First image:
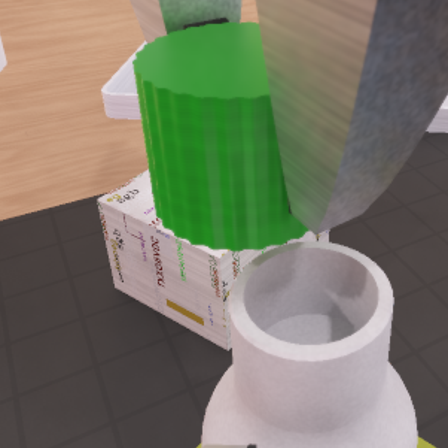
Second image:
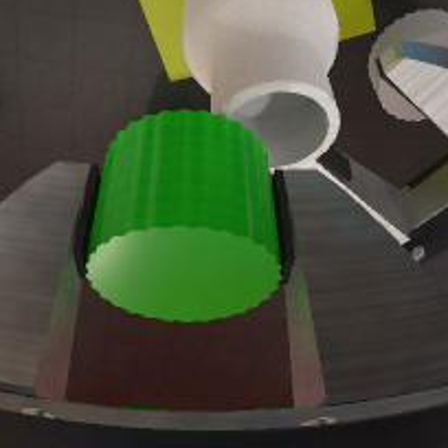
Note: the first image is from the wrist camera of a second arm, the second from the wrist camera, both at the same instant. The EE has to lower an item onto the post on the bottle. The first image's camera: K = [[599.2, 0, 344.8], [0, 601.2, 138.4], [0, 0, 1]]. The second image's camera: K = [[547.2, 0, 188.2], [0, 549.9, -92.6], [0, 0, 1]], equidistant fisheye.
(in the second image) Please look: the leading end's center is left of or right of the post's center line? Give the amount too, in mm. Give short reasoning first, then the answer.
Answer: Leading end at (186, 168), post at (276, 132)
Gap along the axis ≈ 10.8 mm
Pushed straight on, it lands at (187, 135)
Its miss has a component of 89.0 px left
Scale that way ≈ 4.31 px/mm
Offset = 89.0 / 4.31 = 20.6 mm
So: Left, 20.6 mm

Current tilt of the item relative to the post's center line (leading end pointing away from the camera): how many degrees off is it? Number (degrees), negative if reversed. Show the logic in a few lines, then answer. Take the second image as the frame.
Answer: If it were straight, the item would be seen about 48° from end-on
It's seen about 48° from end-on
Its tail end leans 48 - 48 = 0°
So: 0

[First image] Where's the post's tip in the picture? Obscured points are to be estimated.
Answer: (311, 291)

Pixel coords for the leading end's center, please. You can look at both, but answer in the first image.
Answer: (247, 192)

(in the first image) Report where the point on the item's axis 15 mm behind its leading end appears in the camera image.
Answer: (243, 125)

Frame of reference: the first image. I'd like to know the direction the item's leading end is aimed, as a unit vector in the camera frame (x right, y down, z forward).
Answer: [-0.03, 0.87, 0.49]

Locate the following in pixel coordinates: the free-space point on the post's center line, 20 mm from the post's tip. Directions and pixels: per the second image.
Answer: (286, 196)

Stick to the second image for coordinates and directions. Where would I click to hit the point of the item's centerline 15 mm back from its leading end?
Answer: (185, 222)

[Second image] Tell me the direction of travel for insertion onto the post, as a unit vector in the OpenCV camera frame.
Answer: [0.02, -0.35, 0.94]

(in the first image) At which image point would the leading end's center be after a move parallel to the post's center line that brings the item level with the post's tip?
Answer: (249, 236)
